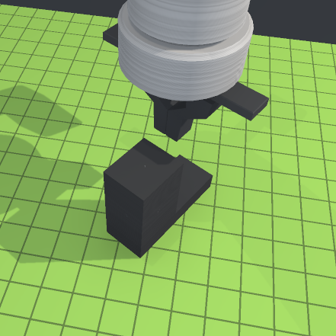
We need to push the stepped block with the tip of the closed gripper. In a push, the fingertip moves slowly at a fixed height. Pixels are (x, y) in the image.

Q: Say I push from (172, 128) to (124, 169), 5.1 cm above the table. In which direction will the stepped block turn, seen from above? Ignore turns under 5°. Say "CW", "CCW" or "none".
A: CCW
